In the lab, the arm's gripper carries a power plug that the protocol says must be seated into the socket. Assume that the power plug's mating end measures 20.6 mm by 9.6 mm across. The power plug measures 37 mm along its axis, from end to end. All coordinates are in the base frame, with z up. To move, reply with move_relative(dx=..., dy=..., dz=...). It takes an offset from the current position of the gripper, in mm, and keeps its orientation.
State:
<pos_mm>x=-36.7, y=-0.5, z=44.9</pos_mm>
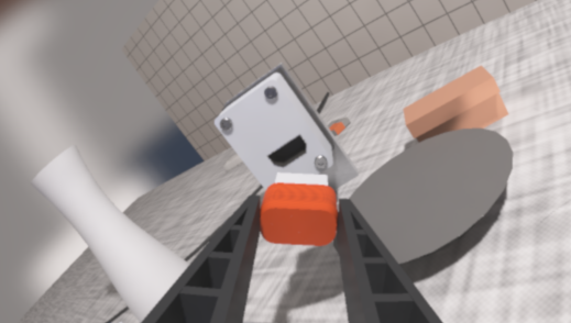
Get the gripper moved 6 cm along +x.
move_relative(dx=60.0, dy=0.0, dz=0.0)
